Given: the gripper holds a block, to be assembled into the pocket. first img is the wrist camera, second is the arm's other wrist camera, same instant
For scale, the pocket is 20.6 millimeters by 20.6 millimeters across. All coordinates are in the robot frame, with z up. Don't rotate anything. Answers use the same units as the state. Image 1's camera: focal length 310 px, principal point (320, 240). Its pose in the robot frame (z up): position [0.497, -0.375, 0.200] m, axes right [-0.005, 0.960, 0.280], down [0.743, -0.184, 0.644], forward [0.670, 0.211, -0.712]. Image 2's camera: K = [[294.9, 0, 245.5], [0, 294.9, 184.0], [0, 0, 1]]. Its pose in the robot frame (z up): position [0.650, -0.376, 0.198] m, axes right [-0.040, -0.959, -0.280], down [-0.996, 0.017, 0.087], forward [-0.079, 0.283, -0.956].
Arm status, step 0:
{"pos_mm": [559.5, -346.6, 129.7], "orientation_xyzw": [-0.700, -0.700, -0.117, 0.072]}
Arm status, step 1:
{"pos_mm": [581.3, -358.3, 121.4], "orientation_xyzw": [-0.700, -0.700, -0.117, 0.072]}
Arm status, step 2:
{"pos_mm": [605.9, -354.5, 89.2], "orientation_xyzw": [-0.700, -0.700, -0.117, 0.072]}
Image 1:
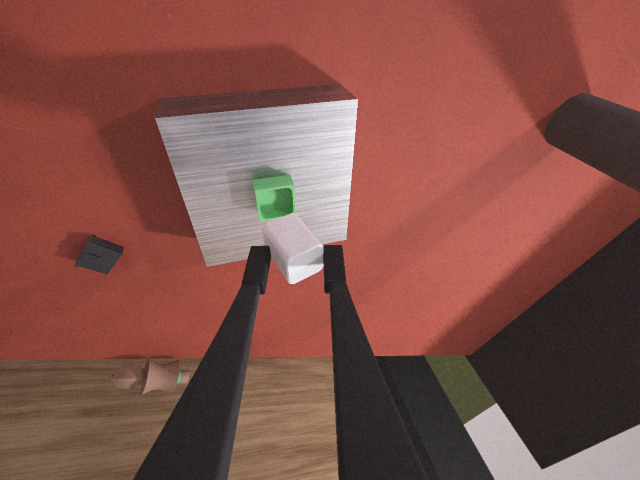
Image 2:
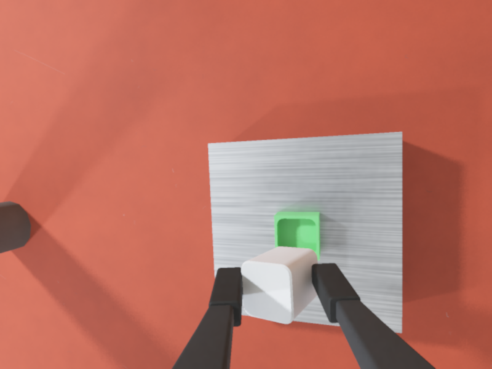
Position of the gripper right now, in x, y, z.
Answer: [605.9, -354.5, 89.2]
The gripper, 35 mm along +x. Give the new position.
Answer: [640.9, -354.5, 89.2]
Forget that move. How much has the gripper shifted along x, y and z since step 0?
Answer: [46.4, -7.9, -40.5]
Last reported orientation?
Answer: [-0.700, -0.700, -0.117, 0.072]
